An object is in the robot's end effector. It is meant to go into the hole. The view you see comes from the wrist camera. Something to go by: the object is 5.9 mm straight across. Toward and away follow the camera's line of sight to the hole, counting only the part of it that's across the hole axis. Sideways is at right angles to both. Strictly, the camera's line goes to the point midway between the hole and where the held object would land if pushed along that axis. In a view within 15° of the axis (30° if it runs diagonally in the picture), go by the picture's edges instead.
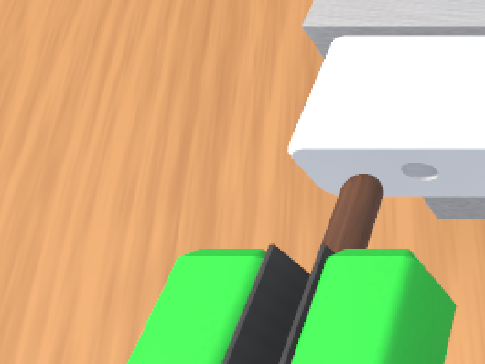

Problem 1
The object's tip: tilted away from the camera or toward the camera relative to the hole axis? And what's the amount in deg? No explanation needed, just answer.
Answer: 0 degrees
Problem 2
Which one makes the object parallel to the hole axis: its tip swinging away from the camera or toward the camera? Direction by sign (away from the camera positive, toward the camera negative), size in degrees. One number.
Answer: 0
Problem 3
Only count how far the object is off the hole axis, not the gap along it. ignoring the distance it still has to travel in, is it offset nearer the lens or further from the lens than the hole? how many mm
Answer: nearer the lens, 15.1 mm
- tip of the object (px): (367, 176)
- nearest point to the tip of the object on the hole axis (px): (405, 223)
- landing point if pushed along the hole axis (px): (386, 120)
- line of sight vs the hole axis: 63 degrees
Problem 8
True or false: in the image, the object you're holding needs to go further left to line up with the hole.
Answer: False
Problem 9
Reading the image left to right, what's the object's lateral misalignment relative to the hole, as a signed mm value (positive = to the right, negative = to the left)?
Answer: -7.5 mm
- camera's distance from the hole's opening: 13.6 cm
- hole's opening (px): (420, 171)
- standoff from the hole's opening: 10.1 mm
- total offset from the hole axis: 16.9 mm
